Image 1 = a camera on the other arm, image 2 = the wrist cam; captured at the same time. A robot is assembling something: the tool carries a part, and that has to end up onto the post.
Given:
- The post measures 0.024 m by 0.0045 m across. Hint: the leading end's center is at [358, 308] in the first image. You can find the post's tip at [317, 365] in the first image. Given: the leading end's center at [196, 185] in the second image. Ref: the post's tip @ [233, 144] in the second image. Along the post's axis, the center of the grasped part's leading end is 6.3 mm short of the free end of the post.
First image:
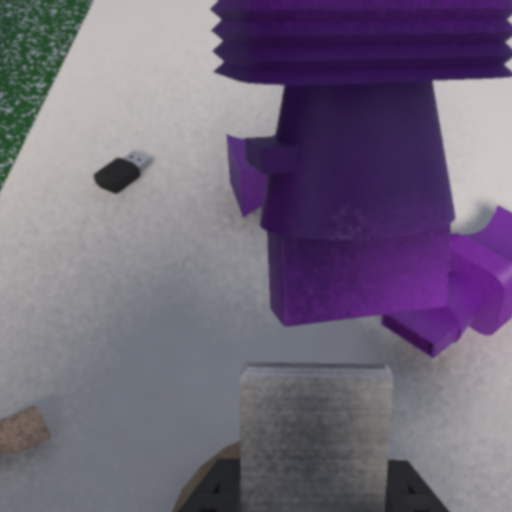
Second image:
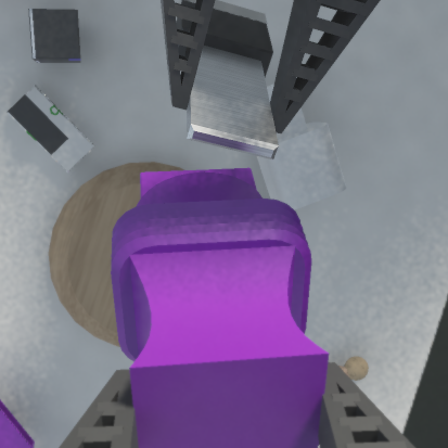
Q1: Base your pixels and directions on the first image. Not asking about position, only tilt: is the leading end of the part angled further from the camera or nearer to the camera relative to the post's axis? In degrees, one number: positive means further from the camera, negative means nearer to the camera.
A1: 3
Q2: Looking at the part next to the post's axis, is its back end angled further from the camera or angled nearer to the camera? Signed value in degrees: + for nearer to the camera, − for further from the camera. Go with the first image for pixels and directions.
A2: 3
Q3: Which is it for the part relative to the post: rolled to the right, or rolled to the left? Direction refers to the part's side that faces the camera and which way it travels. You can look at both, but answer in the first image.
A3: Right
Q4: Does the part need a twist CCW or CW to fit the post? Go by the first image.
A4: It needs a 16° twist CW.
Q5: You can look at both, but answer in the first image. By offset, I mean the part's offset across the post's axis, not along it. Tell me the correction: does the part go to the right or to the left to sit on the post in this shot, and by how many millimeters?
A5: To the left, 6 millimeters
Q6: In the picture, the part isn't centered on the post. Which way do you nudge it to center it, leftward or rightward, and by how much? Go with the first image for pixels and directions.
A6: Leftward, 6 mm
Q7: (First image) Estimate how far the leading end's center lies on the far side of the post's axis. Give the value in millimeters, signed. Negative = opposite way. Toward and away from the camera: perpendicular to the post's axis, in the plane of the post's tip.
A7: 11
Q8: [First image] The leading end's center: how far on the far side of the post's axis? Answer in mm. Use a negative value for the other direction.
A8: 11
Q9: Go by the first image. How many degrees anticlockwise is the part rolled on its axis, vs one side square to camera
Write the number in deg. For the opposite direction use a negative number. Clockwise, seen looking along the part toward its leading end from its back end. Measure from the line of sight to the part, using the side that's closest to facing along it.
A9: 20
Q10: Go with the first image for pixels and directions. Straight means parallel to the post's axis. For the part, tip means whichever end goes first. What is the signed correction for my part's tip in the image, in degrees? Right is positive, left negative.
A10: -3°
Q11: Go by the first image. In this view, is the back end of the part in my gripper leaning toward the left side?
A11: Yes
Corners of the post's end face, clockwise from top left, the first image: [248, 361], [384, 364], [385, 369], [247, 367]
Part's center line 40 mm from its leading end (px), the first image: [359, 57]
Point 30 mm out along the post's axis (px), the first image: [323, 174]
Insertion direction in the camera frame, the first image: [-0.04, 0.94, 0.35]
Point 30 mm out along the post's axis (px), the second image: [239, 206]
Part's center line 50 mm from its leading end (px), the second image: [213, 303]
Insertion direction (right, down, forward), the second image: [-0.07, -0.63, 0.78]
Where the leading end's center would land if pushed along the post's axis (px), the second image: [196, 173]
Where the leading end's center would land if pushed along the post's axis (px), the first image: [357, 343]
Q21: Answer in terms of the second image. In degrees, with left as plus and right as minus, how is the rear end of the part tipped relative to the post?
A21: -3°
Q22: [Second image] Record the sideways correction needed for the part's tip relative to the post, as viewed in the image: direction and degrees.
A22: Right, 3°
